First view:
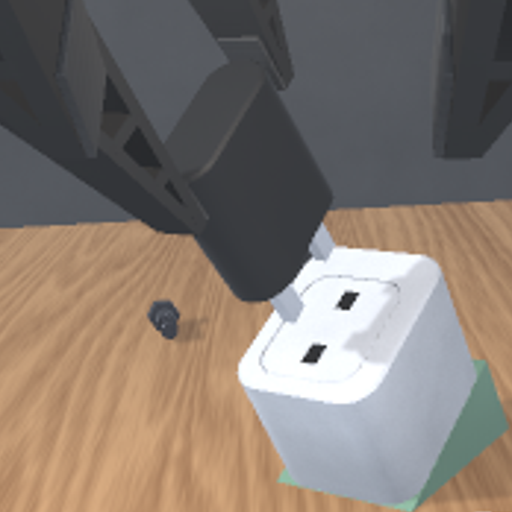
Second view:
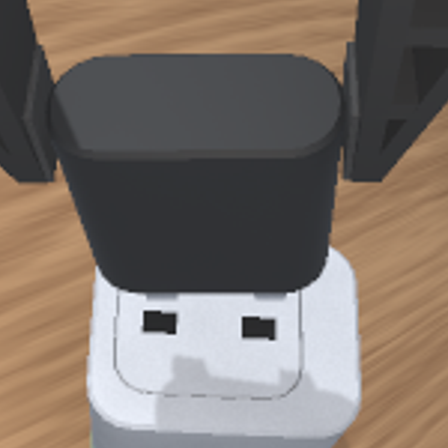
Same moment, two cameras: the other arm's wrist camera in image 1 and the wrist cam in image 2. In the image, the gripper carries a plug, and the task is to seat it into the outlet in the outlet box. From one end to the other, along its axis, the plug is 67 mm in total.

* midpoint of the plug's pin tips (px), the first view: (310, 283)
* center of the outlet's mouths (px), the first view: (330, 326)
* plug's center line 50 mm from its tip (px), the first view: (236, 164)
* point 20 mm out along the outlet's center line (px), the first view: (309, 277)
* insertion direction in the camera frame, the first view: [0.29, 0.75, 0.60]
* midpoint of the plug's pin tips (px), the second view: (216, 291)
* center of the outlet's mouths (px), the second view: (209, 325)
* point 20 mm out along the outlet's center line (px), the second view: (218, 288)
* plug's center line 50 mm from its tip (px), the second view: (200, 161)
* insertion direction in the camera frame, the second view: [-0.15, 0.45, 0.88]
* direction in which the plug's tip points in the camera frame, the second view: [0.00, 0.46, 0.89]
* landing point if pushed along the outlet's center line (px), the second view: (208, 324)
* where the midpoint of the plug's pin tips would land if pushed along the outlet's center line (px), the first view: (330, 327)

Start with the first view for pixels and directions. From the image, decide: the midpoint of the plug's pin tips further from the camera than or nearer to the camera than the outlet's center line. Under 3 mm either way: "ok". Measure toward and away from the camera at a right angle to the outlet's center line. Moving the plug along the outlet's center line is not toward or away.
ok

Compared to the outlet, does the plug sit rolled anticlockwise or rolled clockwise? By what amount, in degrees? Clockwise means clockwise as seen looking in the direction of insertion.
0.0°

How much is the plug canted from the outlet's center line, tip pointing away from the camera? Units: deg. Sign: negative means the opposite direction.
6.2

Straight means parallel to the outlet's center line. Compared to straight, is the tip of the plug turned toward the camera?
No

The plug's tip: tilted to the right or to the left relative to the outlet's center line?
right

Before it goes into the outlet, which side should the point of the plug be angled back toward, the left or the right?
It should be angled back toward the left.
